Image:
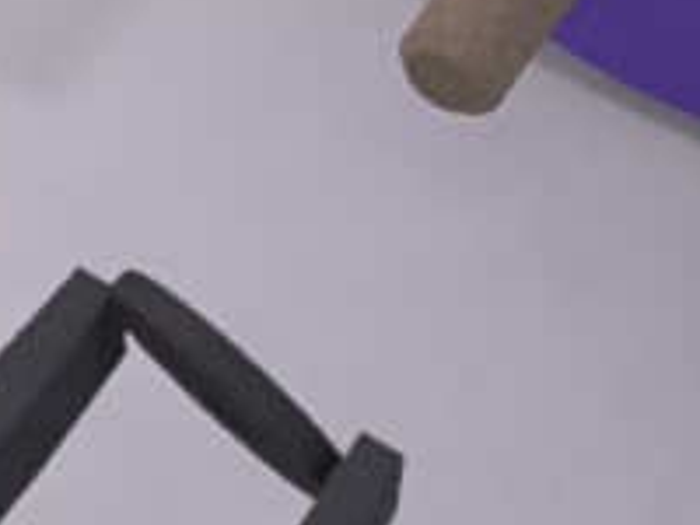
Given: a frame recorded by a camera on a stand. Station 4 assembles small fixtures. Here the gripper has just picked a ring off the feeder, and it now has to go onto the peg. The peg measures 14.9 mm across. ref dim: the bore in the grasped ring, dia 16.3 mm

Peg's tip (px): (442, 82)
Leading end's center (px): (239, 374)
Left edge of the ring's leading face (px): (126, 269)
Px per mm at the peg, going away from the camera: 4.4
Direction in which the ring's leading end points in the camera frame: [0.68, -0.72, 0.14]
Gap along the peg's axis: 48.0 mm
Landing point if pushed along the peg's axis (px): (445, 89)
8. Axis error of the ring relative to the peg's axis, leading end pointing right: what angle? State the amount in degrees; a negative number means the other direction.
6.7
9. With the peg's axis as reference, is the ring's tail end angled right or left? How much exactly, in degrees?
Left, 6.7°
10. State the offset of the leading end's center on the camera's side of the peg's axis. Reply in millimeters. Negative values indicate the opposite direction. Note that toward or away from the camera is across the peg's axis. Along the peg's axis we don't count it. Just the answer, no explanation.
-0.8
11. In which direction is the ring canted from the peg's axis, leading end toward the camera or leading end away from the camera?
Toward
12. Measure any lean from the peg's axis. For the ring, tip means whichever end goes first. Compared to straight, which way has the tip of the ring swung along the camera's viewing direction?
Toward the camera
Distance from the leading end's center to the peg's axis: 1.2 mm
